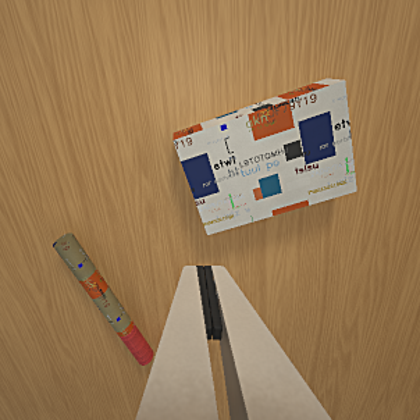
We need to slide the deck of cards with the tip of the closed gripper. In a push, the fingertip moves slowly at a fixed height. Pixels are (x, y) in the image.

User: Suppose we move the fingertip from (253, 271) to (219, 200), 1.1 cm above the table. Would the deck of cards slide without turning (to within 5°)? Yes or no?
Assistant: No
